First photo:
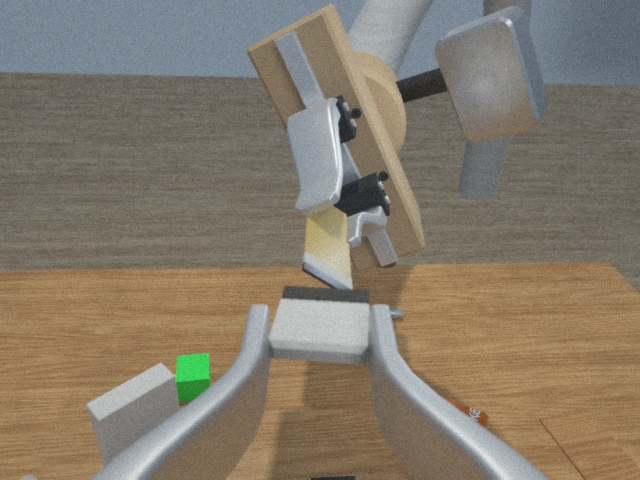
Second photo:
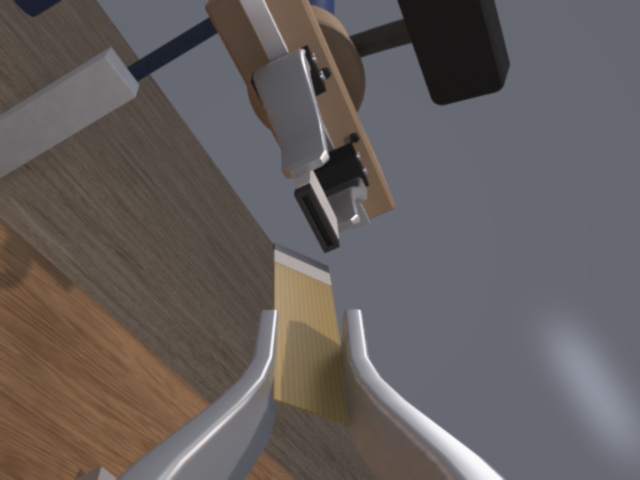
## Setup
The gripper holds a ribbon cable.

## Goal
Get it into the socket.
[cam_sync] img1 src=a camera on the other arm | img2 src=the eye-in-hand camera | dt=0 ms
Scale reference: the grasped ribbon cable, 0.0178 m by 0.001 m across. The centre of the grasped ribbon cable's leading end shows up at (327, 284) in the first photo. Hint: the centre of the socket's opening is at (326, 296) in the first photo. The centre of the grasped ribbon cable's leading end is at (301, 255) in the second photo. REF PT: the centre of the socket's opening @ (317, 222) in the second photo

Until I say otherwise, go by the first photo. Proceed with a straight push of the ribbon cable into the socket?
No. Tilt the ribbon cable's rear end 5° right, pivoting on its tip. Twist it 35° clockwise, as seen from its rear end. Shift the ribbon cable 6 mm towards the camera. Then slide it straight in.

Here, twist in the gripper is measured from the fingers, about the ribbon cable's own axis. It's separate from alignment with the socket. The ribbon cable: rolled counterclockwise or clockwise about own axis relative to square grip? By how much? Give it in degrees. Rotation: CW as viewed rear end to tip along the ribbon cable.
30° clockwise
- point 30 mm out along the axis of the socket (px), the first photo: (335, 244)
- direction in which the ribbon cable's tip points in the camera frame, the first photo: [-0.01, 0.49, -0.87]
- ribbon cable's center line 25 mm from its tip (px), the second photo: (305, 309)
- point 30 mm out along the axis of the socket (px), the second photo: (319, 269)
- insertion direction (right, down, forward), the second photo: [-0.02, -0.46, 0.89]
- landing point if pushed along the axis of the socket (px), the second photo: (301, 232)
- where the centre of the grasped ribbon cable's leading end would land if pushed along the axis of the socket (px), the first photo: (322, 315)

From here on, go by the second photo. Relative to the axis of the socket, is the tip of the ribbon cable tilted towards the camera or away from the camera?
towards

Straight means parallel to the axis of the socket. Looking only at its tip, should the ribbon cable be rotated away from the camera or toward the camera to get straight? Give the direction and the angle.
Away from the camera, 4°

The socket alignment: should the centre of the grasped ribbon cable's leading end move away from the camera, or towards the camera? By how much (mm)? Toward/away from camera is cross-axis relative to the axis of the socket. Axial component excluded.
4 mm towards

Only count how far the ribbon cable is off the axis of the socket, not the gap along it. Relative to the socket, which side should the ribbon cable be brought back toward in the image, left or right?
Right

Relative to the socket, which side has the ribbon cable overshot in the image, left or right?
Left
